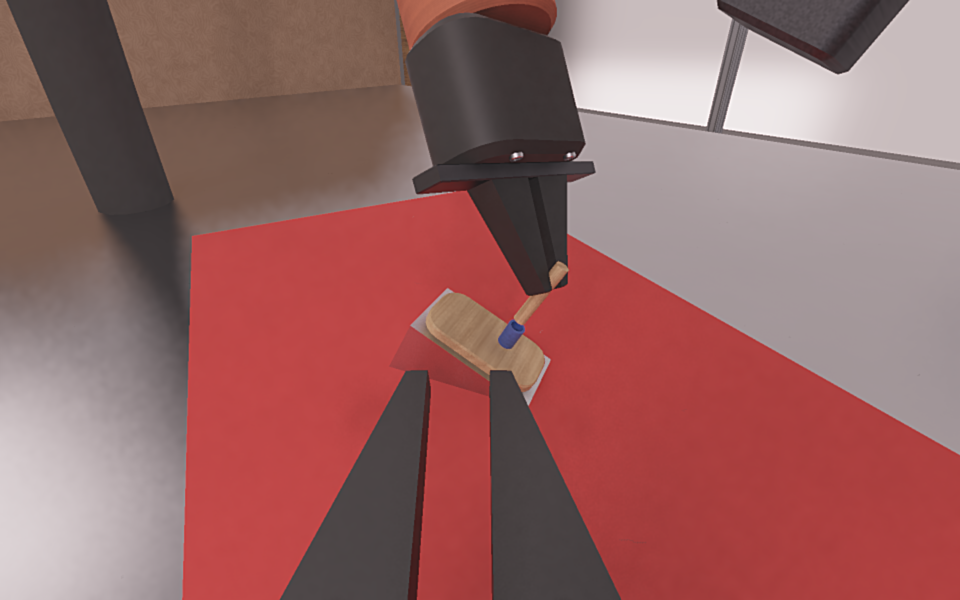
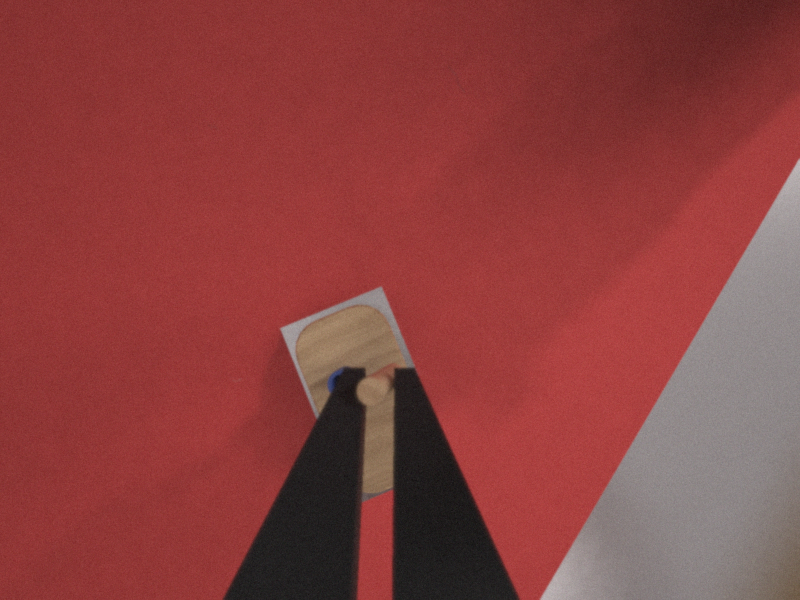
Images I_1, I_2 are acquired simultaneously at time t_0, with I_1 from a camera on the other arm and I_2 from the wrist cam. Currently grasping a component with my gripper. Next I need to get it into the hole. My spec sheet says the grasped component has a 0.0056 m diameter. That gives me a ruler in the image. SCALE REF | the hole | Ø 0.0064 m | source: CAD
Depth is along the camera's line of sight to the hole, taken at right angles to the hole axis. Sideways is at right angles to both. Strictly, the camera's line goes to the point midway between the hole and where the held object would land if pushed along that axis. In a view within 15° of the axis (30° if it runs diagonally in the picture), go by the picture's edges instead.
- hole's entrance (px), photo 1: (517,326)
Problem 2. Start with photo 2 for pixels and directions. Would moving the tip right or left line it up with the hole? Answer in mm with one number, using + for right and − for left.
-16.5
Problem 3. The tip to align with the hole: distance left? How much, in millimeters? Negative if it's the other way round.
16.5
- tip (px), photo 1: (519,320)
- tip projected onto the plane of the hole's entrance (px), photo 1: (501,344)
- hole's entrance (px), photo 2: (341,384)
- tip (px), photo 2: (393,373)
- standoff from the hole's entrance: 17.3 mm
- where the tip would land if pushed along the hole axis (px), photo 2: (394,366)
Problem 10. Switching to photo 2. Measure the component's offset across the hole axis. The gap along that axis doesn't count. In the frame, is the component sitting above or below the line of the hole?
Above
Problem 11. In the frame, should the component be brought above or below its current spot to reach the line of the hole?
Below
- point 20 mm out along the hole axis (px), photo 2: (331,395)
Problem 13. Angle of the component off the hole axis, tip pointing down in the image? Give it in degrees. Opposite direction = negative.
0
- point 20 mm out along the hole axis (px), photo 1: (537,298)
